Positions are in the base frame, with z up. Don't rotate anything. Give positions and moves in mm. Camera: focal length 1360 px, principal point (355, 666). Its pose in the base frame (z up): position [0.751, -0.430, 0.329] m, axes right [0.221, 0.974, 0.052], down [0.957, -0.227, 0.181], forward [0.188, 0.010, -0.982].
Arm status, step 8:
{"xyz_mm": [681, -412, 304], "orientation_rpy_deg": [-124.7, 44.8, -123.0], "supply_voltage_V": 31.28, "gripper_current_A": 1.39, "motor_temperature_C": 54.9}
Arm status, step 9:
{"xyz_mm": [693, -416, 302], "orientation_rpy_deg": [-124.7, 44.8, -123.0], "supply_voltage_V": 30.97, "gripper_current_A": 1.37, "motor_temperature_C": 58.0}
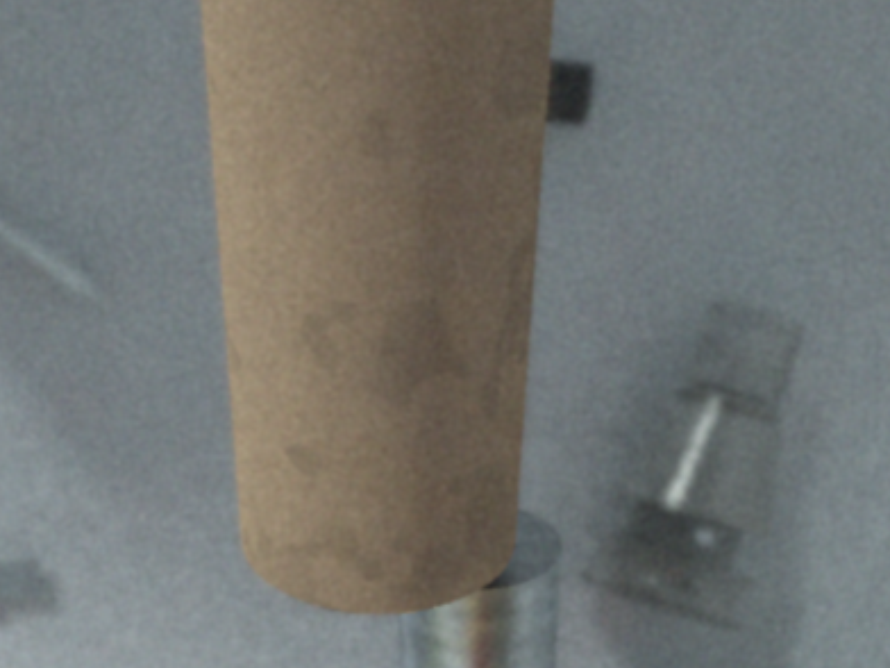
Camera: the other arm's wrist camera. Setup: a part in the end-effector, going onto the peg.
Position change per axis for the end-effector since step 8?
[12, -4, -2]

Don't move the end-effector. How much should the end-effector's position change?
[0, 0, 0]
